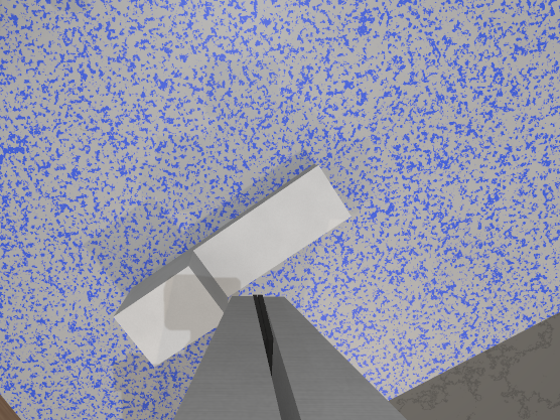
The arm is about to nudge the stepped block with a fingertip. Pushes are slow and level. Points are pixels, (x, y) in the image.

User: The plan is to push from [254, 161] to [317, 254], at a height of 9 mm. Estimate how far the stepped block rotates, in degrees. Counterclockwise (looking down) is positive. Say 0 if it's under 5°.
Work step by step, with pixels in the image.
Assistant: In the image, it goes mostly down.
The center of mass is at [209, 277].
The push's line passes right of the center of mass.
Pushing down, right of the center of mass, turns it clockwise.
Answer: -33
